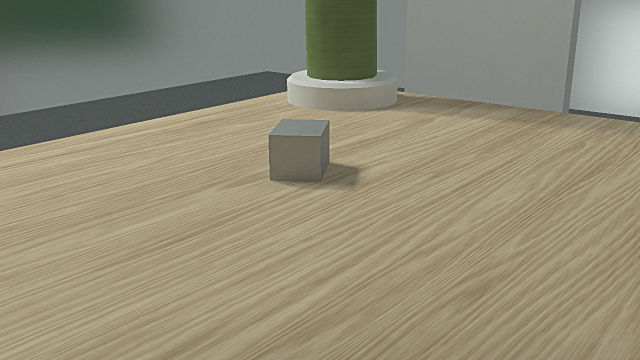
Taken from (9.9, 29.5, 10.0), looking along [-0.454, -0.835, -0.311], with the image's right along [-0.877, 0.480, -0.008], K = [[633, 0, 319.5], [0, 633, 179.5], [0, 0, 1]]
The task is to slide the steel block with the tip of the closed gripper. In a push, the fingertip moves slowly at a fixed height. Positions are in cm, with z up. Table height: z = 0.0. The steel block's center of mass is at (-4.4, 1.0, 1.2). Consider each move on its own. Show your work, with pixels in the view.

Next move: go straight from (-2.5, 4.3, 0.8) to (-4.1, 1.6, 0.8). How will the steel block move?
Center of mass: (300, 149)
Path: (296, 179) to (299, 159)
The line of the push goes through the center of mass.
That leaves almost no lever to turn it.
Answer: It slides along with almost no turn.

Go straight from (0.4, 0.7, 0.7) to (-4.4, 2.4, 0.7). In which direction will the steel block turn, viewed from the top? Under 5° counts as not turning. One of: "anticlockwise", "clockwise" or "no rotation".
Center of mass: (300, 149)
Path: (210, 169) to (313, 163)
Looking along the push, its line passes 1.3 cm right of the center of mass.
Pushing on the right turns it counterclockwise.
Answer: anticlockwise
